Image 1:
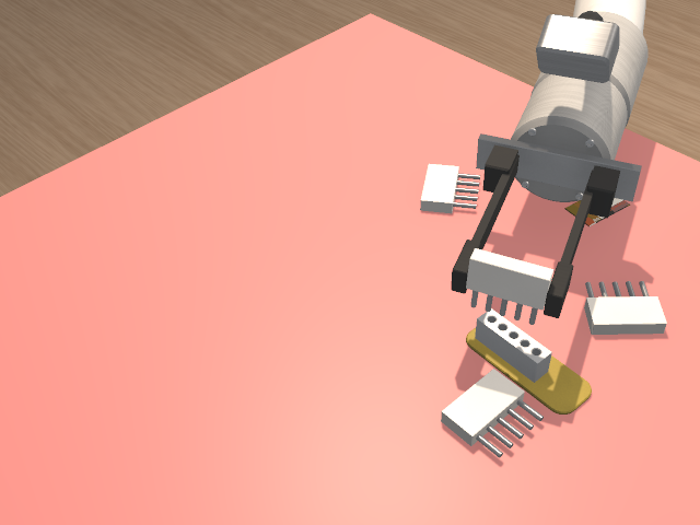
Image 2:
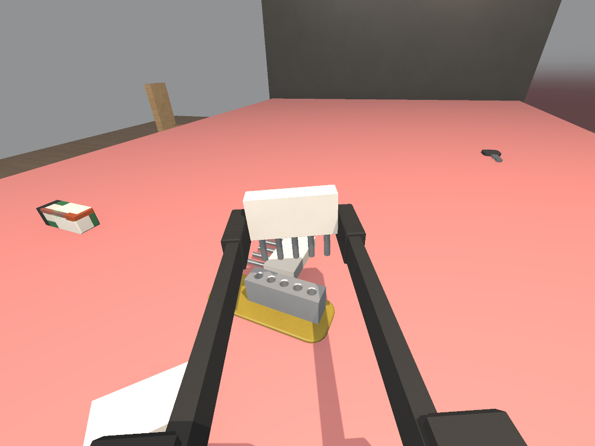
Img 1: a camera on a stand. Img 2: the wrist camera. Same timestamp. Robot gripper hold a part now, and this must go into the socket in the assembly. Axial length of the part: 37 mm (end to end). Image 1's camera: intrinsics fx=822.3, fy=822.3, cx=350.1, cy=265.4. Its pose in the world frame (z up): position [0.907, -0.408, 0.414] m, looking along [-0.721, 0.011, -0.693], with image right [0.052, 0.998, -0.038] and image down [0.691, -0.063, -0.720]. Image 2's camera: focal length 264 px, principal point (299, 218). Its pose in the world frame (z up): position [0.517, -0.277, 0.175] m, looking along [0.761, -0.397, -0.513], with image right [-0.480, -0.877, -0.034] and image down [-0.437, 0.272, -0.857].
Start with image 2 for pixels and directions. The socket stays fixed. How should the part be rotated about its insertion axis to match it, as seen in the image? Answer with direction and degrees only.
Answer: clockwise 26 degrees

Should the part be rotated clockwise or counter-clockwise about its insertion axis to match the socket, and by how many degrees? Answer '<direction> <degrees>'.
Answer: clockwise 26

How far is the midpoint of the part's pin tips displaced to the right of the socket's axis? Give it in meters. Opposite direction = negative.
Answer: 0.0073

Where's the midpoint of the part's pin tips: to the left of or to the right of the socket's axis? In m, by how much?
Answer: right, 0.0073 m

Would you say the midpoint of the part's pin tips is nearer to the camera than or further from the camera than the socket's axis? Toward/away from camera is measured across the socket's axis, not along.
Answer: further

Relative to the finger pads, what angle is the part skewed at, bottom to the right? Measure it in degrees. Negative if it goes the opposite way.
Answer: 2

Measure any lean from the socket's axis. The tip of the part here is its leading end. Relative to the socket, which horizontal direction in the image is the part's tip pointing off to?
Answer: Right

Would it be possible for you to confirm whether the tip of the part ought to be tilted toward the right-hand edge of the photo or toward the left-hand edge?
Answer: It ought to be tilted toward the left-hand edge.
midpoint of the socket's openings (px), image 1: (513, 335)
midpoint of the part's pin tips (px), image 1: (502, 314)
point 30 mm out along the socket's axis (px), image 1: (519, 296)
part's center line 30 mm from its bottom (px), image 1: (509, 273)
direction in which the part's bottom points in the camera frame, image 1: [0.00, 0.72, 0.69]
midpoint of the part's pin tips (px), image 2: (296, 256)
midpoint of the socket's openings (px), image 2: (284, 283)
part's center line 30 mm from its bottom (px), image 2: (291, 206)
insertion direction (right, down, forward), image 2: [0.03, 0.86, 0.51]
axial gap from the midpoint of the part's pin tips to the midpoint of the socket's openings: 0.0160 m
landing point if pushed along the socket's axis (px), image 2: (297, 279)
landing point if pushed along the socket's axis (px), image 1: (499, 333)
